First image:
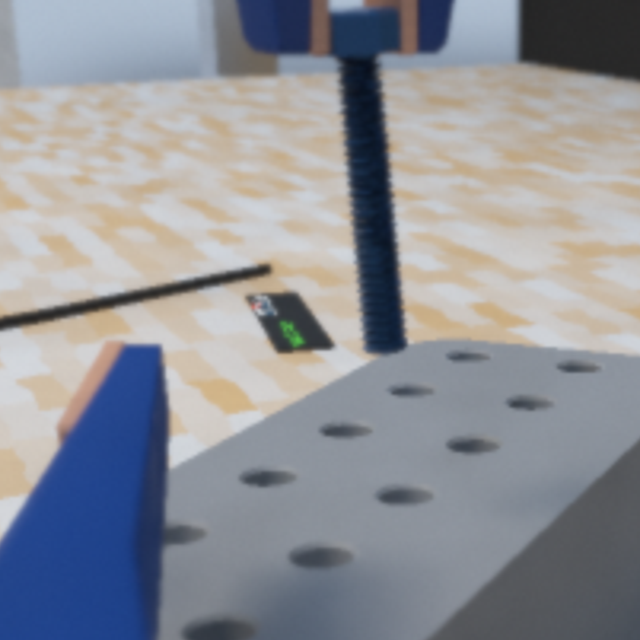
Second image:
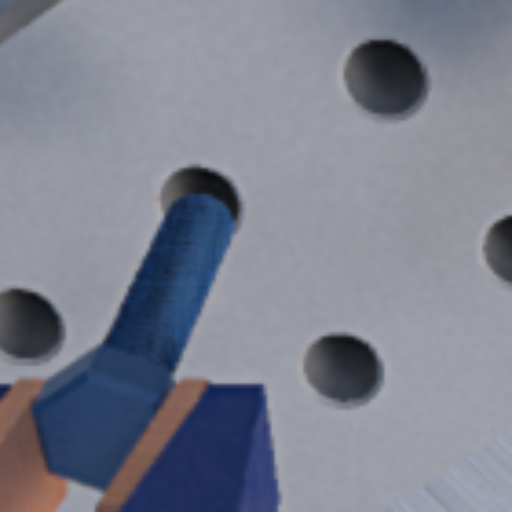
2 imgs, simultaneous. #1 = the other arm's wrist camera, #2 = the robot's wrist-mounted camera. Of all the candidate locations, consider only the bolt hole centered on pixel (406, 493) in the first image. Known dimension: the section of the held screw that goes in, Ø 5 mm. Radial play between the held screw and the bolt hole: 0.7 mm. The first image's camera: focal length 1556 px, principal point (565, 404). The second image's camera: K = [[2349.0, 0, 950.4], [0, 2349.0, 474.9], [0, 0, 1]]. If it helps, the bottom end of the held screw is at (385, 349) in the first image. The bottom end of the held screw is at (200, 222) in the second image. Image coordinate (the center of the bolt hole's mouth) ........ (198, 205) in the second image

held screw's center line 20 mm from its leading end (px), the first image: (368, 162)
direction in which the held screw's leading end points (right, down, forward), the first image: [0.05, 0.95, 0.31]
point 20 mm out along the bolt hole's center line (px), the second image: (138, 300)
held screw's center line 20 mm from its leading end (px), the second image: (149, 334)
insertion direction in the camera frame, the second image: [-0.06, -0.46, 0.89]
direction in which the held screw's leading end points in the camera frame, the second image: [-0.11, -0.47, 0.88]
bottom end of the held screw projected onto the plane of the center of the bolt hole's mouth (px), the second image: (253, 136)
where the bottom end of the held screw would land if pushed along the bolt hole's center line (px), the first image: (392, 518)

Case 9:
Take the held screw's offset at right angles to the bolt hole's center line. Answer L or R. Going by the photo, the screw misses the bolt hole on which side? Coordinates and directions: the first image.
L

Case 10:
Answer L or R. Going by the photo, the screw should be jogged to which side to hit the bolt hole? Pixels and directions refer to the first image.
R

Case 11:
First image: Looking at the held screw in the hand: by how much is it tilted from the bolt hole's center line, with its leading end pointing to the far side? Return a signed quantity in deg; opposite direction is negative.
0.8

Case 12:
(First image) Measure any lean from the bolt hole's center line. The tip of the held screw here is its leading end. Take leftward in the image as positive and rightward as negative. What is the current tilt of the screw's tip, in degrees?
-2.9°

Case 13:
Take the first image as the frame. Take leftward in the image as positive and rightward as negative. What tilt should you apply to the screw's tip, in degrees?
2.9°

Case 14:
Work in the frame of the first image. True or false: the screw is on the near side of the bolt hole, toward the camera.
True

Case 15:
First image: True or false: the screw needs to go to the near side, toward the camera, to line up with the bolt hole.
False

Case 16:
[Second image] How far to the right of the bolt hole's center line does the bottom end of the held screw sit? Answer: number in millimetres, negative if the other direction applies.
5.3

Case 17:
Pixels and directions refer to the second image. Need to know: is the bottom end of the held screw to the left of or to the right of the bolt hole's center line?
right
